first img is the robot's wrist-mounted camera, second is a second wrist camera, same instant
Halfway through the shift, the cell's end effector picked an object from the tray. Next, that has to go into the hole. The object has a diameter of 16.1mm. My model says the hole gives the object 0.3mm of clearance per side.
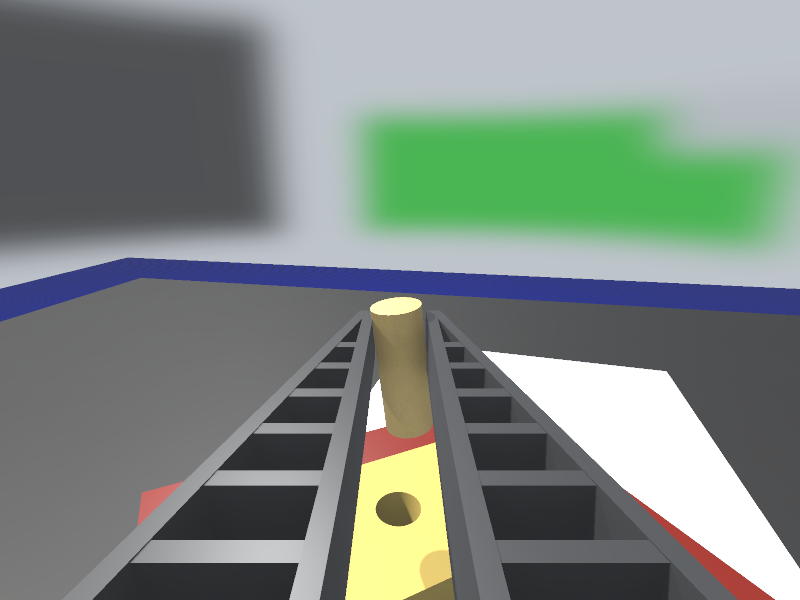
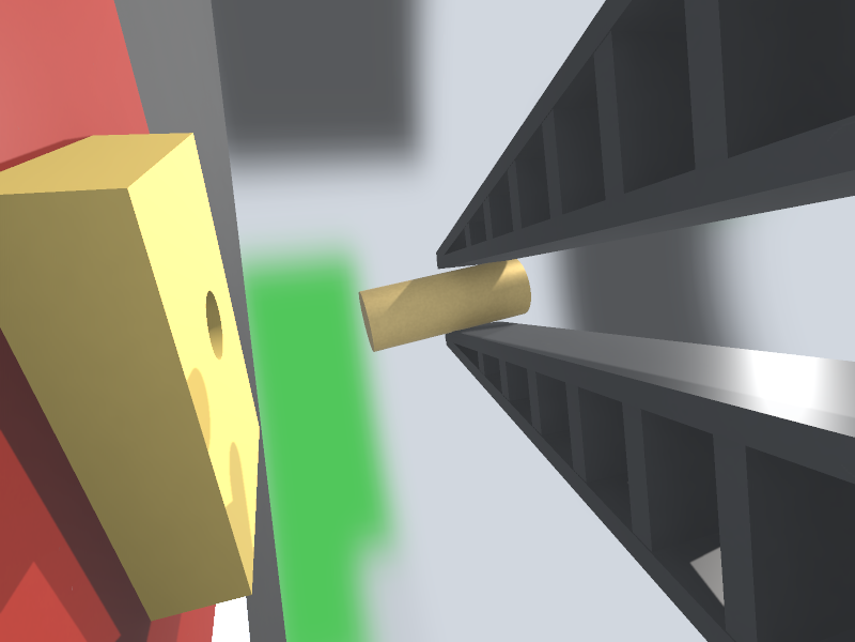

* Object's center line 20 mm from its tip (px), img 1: [403, 371]
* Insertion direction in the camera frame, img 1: [0.00, 0.96, 0.29]
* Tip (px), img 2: [366, 321]
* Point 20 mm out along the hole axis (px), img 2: [300, 314]
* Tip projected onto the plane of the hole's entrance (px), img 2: [217, 341]
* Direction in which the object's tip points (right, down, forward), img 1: [0.11, 0.94, 0.32]
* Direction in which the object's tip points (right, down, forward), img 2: [-0.95, 0.23, -0.21]
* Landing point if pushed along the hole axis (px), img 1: [408, 509]
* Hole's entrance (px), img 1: [398, 508]
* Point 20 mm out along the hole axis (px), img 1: [398, 462]
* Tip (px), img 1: [409, 423]
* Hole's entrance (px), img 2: [215, 325]

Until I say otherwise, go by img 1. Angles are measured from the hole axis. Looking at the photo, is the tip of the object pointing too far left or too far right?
It's pointing too far right.

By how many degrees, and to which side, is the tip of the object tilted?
6° to the right
